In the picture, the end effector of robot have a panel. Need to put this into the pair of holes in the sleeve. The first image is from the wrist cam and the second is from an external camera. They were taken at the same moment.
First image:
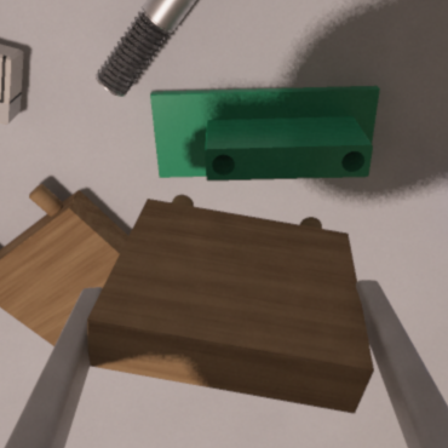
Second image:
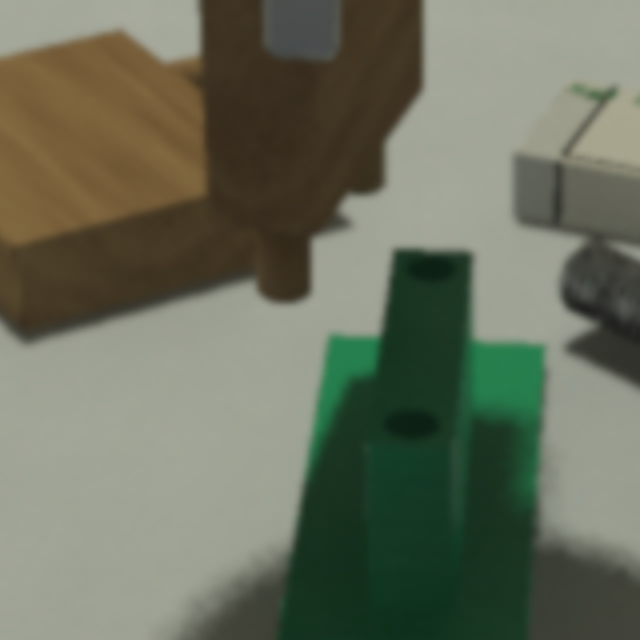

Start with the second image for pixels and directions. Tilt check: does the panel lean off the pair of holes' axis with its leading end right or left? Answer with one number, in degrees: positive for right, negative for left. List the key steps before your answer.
Leading end at [324, 239]
20 mm back along its center line: [321, 94]
If it were straight, that would be at [319, 101]
The difference has a component of 2.0 px right
At about 7.64 px/mm, that's 2.0 / 7.64 = 0.3 mm
Its tail end leans asin(0.3 / 20) = 1° that way, so its leading end points left
Final answer: -1
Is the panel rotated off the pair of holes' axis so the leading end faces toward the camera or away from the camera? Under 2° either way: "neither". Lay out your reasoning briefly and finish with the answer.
If it were straight, the panel would be seen about 62° from end-on
It's seen about 69° from end-on
Its tail end leans 69 - 62 = 7° away from the camera, so its leading end points toward the camera
Final answer: Toward
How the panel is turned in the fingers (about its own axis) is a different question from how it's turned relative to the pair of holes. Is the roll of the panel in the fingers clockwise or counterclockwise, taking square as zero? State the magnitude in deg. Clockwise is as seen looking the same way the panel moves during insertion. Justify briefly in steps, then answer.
Across its leading end, its midline runs from [299, 237] to [348, 242]
Square in the fingers, that would run from [298, 238] to [349, 240]
So it's rolled about 9° clockwise
Final answer: Clockwise, 9°
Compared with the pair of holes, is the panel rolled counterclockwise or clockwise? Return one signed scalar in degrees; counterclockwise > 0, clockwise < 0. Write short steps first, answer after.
Across its leading end, its midline runs from [299, 237] to [348, 242]
Matched to the pair of holes, that would run from [298, 238] to [349, 240]
So it's rolled about 9° clockwise
Final answer: -9
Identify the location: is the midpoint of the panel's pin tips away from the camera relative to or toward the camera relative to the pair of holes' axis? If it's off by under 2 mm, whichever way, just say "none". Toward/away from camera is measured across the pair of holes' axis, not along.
Away
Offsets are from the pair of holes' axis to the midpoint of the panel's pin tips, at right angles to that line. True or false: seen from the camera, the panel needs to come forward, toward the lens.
True
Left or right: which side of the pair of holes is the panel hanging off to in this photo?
left
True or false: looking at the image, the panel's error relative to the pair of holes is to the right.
False
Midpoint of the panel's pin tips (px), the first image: [246, 214]
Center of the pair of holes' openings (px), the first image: [288, 163]
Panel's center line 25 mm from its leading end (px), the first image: [240, 261]
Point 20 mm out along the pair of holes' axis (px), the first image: [296, 194]
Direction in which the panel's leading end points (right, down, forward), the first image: [0.10, -0.52, 0.85]
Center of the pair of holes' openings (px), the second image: [422, 343]
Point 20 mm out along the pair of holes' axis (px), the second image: [420, 207]
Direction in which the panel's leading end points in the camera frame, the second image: [-0.06, 0.83, 0.56]
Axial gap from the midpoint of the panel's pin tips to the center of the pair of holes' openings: 7.5 mm
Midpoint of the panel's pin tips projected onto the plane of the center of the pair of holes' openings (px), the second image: [325, 289]
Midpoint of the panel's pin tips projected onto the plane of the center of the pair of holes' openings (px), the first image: [245, 202]
